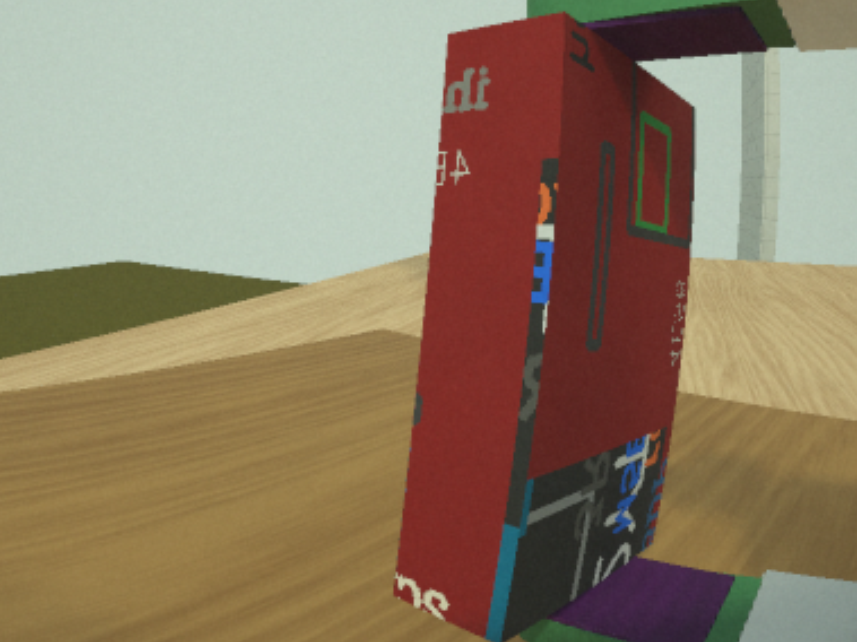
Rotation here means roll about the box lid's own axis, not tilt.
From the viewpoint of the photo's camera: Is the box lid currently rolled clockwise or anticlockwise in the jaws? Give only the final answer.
Clockwise
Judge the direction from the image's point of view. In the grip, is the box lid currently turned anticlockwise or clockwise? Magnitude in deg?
Clockwise, 8°
